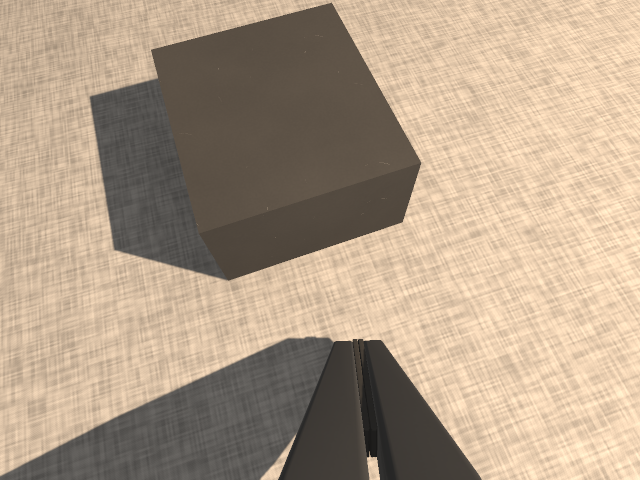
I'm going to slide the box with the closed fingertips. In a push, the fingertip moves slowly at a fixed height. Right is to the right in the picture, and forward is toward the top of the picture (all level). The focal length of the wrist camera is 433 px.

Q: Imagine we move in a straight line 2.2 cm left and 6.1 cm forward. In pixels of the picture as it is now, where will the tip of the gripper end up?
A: (299, 199)

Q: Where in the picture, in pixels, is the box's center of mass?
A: (281, 139)

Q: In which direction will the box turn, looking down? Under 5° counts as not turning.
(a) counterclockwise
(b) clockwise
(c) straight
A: c
